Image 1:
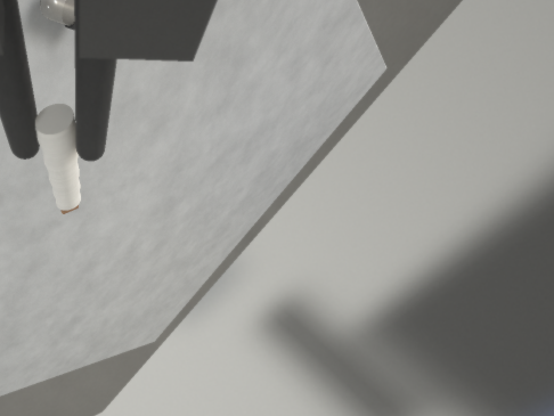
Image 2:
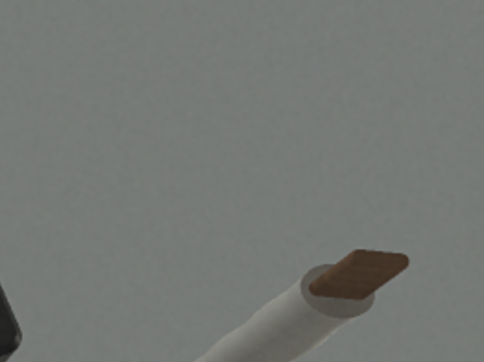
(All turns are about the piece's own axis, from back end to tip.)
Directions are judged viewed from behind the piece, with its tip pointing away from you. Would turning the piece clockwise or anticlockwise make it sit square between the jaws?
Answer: Clockwise
